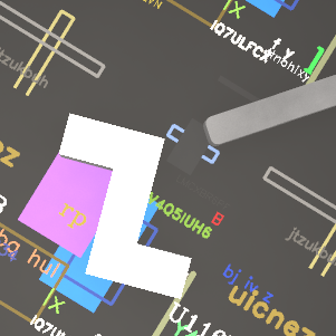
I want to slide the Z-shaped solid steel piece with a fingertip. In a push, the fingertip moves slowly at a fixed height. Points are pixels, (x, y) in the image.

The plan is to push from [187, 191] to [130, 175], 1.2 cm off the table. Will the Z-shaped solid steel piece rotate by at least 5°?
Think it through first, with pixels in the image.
In the image, it goes mostly left.
The center of mass is at [124, 206].
The push's line passes above the center of mass.
Pushing left, above the center of mass, turns it counterclockwise.
Answer: Yes
